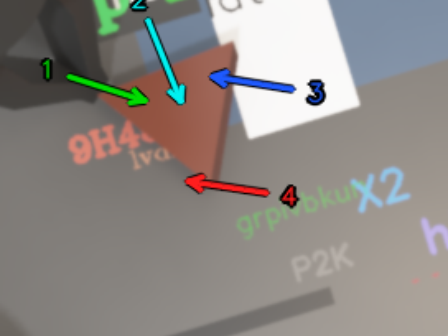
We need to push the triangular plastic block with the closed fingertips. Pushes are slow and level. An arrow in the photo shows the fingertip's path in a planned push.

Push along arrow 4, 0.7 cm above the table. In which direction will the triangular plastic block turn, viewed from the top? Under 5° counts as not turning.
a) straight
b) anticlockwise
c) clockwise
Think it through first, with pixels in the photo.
The push goes from (266, 192) to (188, 181).
In the photo, it goes mostly left.
The center of mass is at (185, 112).
The push's line passes below the center of mass.
Pushing left, below the center of mass, turns it clockwise.
Answer: c
